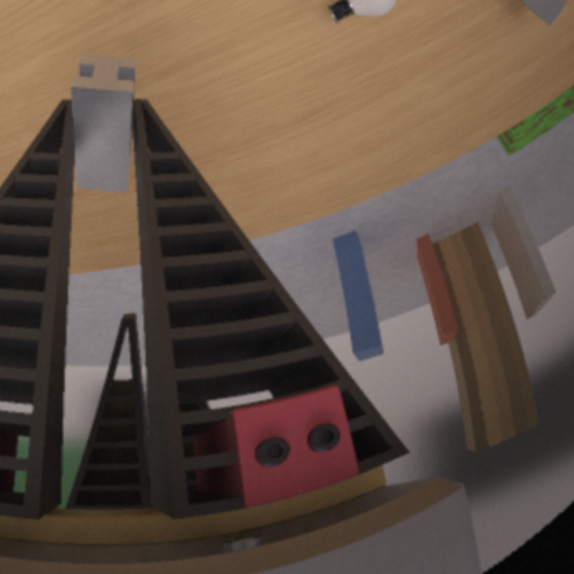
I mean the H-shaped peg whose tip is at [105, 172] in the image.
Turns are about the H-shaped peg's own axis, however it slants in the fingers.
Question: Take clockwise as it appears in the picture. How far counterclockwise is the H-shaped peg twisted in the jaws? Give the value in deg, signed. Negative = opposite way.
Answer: -8
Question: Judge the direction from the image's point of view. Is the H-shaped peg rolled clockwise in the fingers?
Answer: Yes
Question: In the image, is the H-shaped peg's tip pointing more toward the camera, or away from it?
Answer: Away
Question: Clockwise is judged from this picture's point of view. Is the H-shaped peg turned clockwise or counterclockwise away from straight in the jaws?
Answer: Clockwise
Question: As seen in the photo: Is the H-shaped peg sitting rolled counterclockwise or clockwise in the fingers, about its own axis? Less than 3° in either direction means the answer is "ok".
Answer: Clockwise
